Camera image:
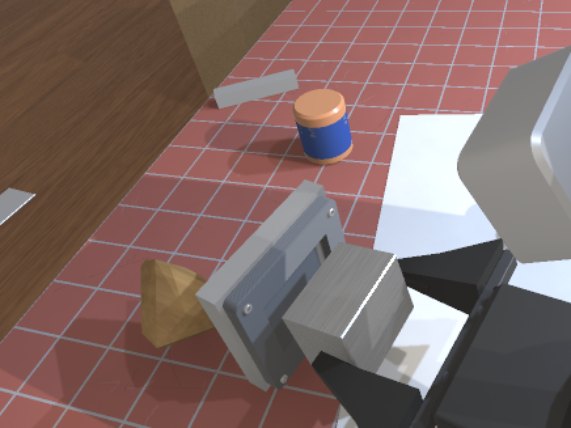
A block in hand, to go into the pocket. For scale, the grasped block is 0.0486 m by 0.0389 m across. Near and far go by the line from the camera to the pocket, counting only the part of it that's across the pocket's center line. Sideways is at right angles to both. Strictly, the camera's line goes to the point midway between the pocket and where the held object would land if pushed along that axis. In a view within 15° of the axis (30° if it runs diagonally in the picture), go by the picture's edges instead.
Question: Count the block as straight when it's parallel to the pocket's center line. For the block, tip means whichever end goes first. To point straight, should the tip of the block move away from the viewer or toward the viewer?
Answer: toward
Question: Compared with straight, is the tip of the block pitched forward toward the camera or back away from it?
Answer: The tip is pitched back away from the camera.
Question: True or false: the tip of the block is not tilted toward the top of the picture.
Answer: True
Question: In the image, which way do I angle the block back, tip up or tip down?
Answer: Tip up
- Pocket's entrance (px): (305, 293)
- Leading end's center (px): (324, 303)
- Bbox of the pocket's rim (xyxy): [262, 233, 339, 354]
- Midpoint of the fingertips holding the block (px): (351, 311)
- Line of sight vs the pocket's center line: 60.3°
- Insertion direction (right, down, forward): [-0.85, -0.29, 0.44]
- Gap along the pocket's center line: 12.4 mm
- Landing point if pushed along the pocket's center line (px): (304, 294)
